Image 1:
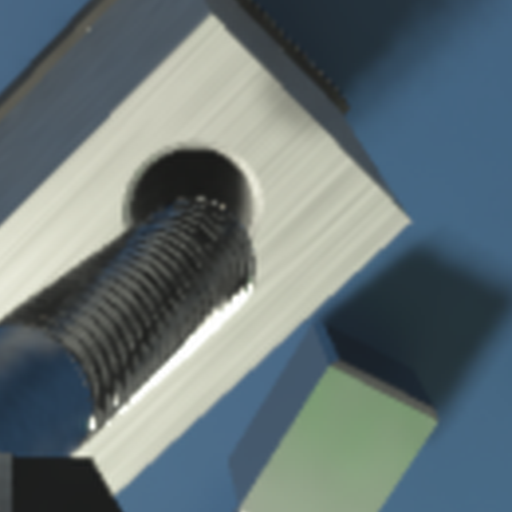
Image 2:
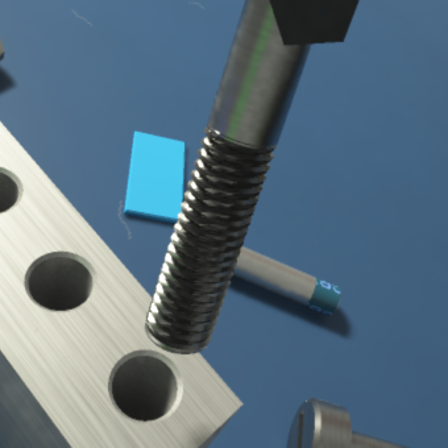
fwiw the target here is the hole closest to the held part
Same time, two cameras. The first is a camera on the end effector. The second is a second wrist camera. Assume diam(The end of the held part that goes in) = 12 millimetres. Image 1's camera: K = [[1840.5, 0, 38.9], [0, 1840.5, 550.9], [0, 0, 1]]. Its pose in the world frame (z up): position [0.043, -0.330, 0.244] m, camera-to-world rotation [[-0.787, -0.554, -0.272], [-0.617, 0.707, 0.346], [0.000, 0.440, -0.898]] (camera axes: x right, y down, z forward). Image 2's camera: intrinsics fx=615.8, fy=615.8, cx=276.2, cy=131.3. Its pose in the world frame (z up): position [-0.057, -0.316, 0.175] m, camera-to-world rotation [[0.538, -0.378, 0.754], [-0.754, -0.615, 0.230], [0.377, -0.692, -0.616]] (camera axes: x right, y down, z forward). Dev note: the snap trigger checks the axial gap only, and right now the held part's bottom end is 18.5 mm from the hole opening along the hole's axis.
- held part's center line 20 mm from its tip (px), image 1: (113, 325)
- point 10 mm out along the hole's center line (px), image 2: (160, 361)
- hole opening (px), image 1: (192, 210)
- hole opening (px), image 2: (146, 385)
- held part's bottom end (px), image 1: (197, 258)
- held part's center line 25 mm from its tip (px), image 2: (218, 205)
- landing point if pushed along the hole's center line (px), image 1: (183, 204)
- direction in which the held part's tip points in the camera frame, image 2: [-0.31, 0.92, 0.25]

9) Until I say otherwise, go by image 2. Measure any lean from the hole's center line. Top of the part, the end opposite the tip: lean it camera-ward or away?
Camera-ward

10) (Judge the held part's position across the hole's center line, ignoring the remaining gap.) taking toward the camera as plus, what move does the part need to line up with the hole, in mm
+1.1 mm

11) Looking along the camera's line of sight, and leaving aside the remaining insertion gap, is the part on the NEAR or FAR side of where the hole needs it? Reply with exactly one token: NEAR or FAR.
FAR
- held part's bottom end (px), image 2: (176, 333)
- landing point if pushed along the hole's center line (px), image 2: (150, 380)
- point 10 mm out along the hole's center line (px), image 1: (200, 238)

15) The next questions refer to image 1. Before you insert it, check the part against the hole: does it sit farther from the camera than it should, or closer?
Closer

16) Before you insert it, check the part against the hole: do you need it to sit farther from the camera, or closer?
Farther
